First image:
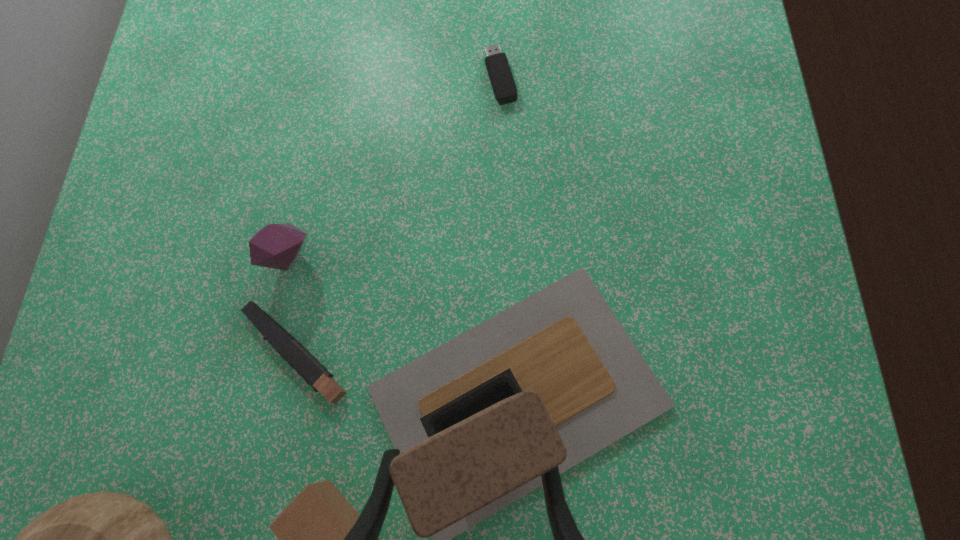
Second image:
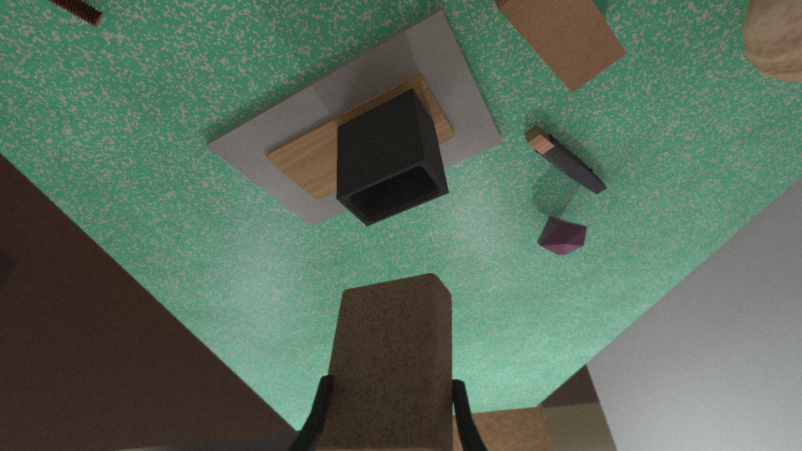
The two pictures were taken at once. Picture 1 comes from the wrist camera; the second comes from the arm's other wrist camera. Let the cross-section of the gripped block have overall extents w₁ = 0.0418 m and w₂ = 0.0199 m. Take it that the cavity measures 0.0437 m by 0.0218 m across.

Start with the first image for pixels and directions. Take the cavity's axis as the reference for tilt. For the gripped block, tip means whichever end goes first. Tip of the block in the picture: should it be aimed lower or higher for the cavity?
lower

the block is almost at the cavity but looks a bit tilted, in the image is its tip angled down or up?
its tip is angled up.

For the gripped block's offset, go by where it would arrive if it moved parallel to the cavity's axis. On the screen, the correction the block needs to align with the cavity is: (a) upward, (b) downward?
(a) upward

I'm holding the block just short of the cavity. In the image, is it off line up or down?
down

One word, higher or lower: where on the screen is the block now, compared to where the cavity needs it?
lower

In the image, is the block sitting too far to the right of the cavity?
Yes

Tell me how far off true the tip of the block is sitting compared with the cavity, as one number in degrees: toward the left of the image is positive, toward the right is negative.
9.0°

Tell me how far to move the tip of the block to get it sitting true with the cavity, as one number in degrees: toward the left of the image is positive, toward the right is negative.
-9.0°

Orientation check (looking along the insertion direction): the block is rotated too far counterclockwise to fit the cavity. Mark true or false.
False

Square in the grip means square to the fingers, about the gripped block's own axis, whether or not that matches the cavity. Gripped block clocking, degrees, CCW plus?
+28.0°
